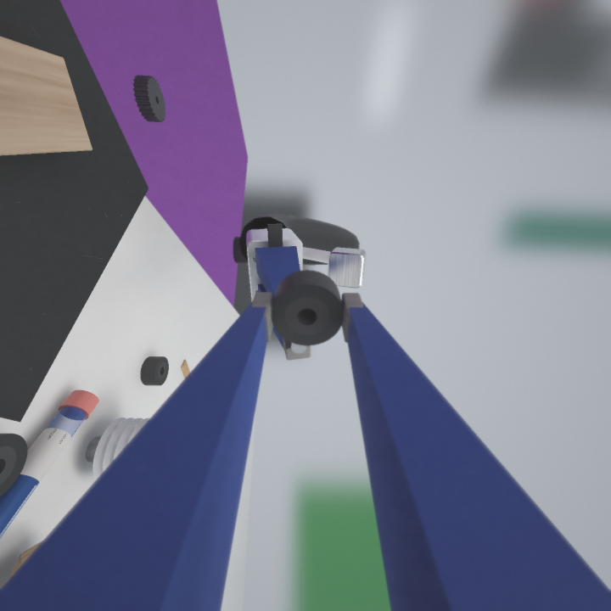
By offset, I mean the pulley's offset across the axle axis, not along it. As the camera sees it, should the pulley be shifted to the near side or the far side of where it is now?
the far side

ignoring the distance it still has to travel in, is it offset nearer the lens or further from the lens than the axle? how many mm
nearer the lens, 31 mm

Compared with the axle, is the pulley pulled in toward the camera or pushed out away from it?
Pulled in

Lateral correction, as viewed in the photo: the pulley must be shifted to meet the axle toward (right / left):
Left

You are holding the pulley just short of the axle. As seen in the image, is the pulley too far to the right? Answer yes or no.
Yes

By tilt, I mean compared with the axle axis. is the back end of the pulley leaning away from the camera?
yes
